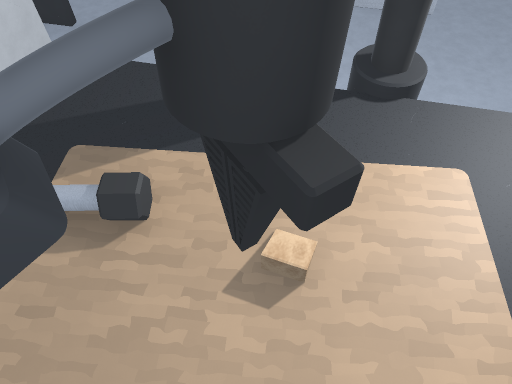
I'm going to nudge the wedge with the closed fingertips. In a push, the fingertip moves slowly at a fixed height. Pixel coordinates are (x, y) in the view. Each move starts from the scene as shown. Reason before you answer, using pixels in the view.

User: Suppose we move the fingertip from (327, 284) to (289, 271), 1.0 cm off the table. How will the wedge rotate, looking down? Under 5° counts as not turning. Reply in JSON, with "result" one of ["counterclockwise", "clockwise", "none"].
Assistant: Center of mass: (288, 255)
Looking along the push, its line passes 1.4 cm left of the center of mass.
Pushing on the left turns it clockwise.
Answer: {"result": "clockwise"}

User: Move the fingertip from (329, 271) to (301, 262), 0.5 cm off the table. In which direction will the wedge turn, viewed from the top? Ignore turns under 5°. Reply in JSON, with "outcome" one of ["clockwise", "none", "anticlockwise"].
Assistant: Center of mass: (288, 255)
The line of the push goes through the center of mass.
That leaves almost no lever to turn it.
Answer: {"outcome": "none"}
